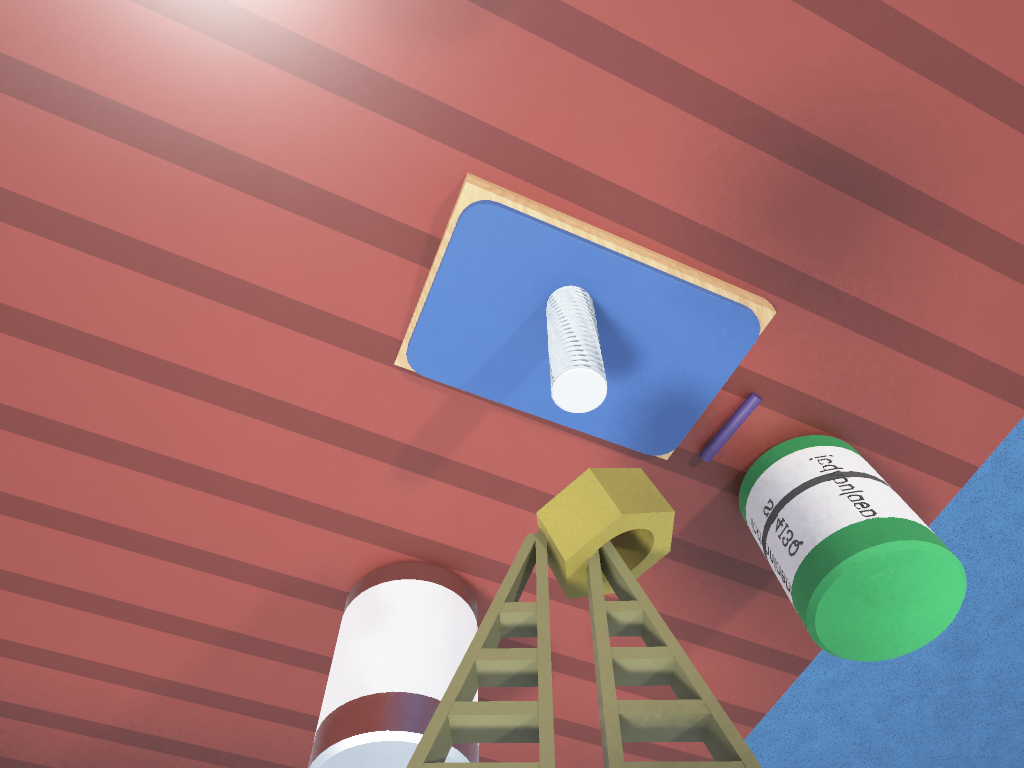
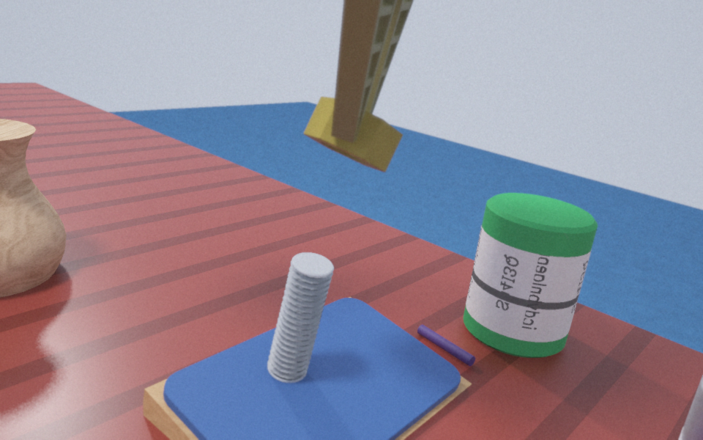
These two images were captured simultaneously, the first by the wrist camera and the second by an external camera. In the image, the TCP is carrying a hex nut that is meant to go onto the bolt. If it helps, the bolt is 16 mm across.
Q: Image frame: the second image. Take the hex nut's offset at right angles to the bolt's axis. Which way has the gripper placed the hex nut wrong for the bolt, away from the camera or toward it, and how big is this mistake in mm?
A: Toward the camera, 0.9 mm.

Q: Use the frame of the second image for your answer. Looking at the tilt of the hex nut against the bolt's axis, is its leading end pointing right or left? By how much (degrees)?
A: 11.3° left

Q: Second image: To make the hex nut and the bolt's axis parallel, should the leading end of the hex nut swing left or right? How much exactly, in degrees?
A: 11.3° right

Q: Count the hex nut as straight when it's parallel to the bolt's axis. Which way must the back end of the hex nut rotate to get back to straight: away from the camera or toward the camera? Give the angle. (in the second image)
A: Toward the camera, 23.0°

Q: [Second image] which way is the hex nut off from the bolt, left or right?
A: right
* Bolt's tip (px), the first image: (579, 392)
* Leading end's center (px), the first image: (589, 509)
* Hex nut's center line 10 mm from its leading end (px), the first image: (612, 543)
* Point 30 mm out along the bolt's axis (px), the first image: (587, 465)
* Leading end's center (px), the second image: (344, 153)
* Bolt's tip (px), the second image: (313, 263)
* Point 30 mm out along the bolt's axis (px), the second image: (331, 188)
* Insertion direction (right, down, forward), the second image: [-0.24, 0.88, 0.42]
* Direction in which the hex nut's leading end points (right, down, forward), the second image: [-0.43, 0.90, 0.02]
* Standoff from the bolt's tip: 43.3 mm
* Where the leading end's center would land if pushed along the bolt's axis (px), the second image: (315, 265)
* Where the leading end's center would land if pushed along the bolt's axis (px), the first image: (577, 395)
